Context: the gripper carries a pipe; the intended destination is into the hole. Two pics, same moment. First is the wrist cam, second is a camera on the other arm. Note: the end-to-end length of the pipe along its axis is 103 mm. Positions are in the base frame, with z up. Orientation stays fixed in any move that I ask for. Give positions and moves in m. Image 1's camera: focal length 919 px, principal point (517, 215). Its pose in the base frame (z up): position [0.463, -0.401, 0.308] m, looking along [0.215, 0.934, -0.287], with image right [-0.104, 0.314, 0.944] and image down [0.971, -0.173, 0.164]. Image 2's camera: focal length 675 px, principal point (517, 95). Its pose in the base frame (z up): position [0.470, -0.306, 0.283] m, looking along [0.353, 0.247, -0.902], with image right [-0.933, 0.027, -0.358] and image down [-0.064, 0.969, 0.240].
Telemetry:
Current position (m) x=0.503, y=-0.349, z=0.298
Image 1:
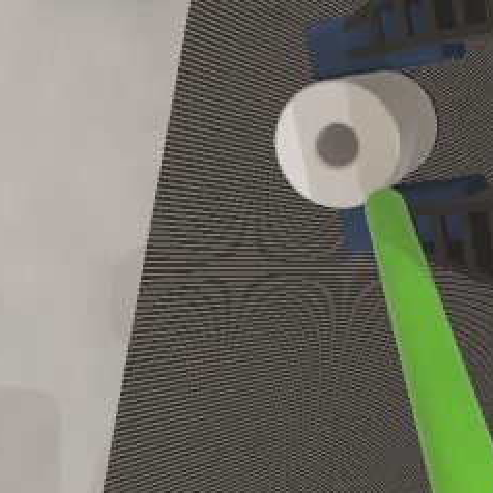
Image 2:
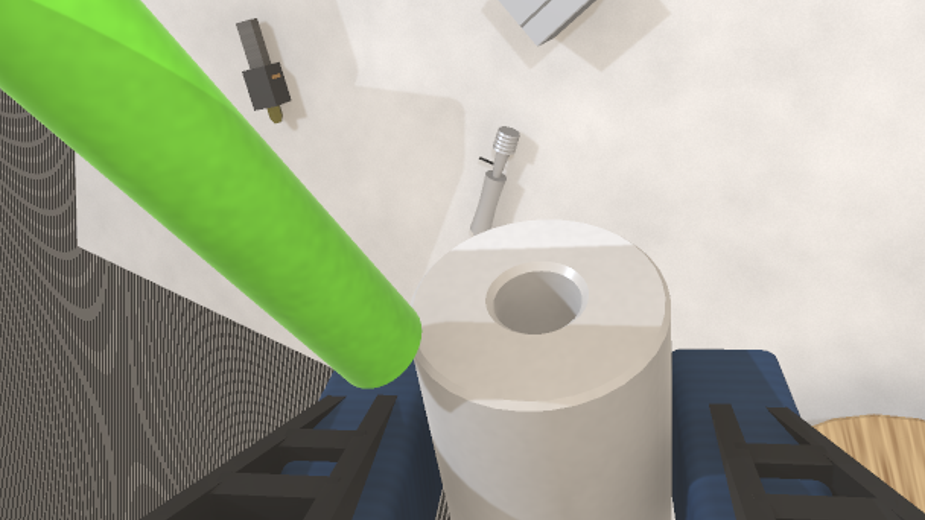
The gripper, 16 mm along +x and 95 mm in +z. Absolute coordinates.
x=0.519, y=-0.349, z=0.393
